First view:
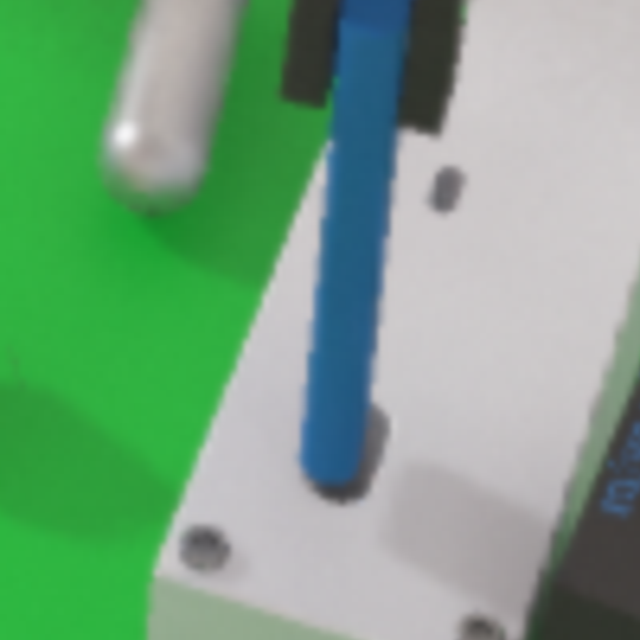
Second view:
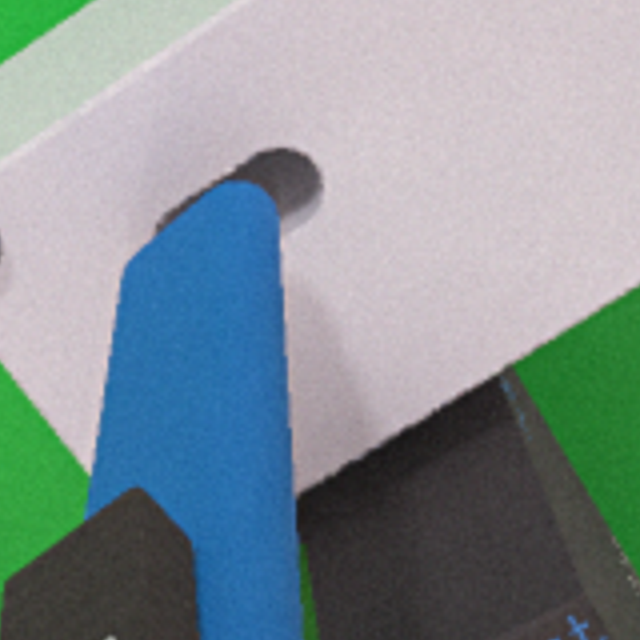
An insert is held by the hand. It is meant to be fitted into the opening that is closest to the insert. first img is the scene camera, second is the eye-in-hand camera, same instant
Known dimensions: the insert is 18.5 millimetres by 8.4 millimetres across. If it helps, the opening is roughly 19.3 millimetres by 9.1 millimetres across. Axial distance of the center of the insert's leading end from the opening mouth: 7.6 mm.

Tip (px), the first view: (334, 430)
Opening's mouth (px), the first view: (350, 448)
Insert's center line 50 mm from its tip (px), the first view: (359, 192)
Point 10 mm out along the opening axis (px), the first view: (356, 401)
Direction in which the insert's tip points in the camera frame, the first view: [0.00, 0.79, 0.61]
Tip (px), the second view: (199, 251)
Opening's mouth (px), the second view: (239, 218)
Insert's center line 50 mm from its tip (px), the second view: (186, 491)
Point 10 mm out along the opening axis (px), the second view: (243, 251)
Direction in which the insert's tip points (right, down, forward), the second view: [0.06, -0.30, 0.95]
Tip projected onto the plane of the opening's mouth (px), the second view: (197, 226)
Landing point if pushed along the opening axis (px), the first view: (330, 466)
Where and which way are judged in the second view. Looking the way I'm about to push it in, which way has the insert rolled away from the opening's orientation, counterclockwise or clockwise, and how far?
Counterclockwise, 7°.
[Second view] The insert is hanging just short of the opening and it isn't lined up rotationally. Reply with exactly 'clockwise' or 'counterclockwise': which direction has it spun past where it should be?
counterclockwise
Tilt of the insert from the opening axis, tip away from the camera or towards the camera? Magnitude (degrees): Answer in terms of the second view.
Towards, 1°
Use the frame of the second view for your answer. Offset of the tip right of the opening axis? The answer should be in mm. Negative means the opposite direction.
-4.4
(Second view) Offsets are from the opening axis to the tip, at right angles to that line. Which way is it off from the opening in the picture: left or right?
Left
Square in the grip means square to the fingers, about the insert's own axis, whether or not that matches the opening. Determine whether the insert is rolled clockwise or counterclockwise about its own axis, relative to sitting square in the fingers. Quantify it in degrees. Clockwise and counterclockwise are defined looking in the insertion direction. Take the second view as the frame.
Counterclockwise, 3°
